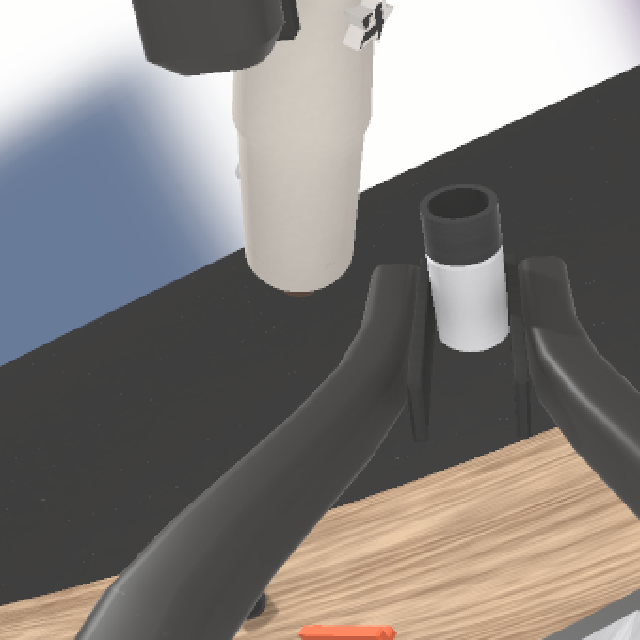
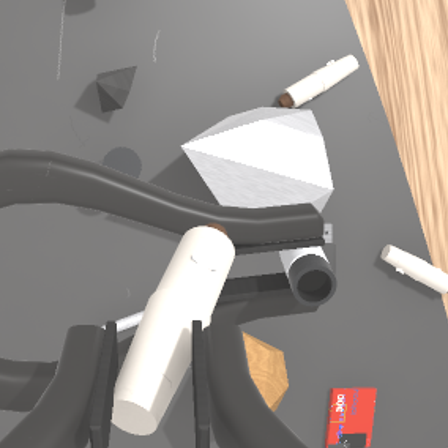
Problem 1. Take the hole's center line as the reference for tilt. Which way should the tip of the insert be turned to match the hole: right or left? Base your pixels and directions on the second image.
Left
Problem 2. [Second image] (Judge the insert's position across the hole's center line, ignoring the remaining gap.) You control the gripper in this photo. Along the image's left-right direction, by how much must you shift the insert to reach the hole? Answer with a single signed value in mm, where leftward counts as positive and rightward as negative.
-19 mm
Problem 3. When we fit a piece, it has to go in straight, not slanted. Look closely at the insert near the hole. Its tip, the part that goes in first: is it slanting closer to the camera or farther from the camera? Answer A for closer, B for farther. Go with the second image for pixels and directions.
A
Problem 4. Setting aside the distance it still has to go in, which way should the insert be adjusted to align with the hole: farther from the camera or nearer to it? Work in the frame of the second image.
Farther
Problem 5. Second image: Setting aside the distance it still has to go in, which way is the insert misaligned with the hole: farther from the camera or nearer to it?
Nearer
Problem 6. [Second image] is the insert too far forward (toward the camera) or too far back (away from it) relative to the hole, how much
too far forward, 24 mm
